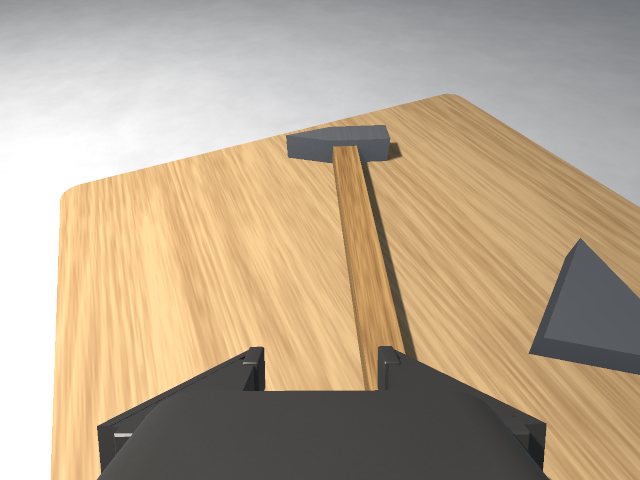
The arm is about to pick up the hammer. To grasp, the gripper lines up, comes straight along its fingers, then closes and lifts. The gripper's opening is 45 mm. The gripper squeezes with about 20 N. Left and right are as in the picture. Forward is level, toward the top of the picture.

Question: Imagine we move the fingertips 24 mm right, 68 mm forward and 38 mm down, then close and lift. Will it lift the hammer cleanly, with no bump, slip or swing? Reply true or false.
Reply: false

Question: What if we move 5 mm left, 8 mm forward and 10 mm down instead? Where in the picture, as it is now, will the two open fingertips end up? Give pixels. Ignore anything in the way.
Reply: (259, 360) and (362, 359)
